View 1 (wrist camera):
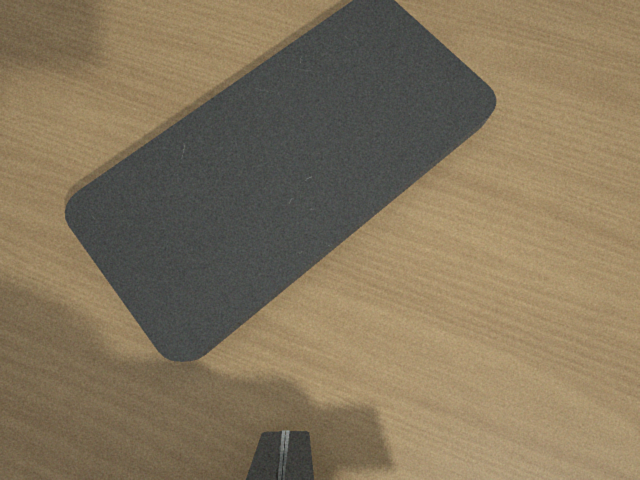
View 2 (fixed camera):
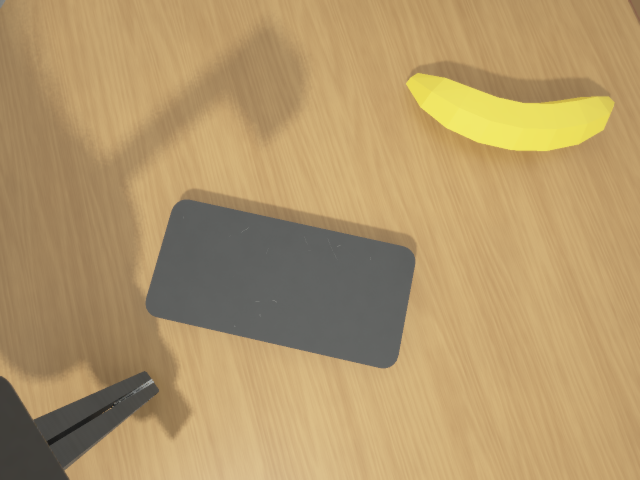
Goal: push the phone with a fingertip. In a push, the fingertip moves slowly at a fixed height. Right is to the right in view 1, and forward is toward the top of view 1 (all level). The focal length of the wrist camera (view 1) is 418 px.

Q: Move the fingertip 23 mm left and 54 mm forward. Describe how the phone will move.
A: It slides, and turns clockwise by about 15° (seen from above).

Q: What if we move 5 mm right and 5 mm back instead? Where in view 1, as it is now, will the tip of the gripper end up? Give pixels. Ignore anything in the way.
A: [301, 455]
